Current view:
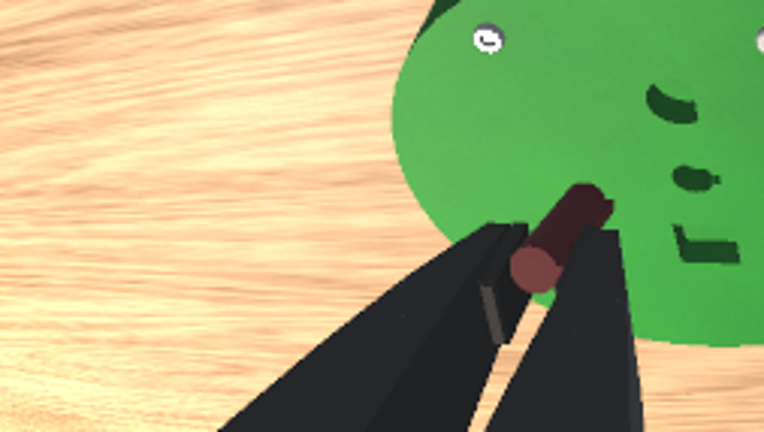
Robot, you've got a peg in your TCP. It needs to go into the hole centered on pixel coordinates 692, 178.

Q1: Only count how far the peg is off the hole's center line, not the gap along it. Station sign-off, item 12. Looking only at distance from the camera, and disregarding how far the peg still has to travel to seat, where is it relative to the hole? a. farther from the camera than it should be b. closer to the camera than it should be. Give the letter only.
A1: b
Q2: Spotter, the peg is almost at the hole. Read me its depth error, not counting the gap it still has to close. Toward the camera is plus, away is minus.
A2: +9.1 mm
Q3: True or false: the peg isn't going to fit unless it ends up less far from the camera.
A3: False
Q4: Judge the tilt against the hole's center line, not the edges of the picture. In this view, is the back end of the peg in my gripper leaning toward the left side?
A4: Yes
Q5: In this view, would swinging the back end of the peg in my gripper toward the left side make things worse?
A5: Yes
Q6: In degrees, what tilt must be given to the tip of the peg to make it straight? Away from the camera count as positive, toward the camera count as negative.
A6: -27°
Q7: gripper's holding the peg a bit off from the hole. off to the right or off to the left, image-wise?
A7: to the left
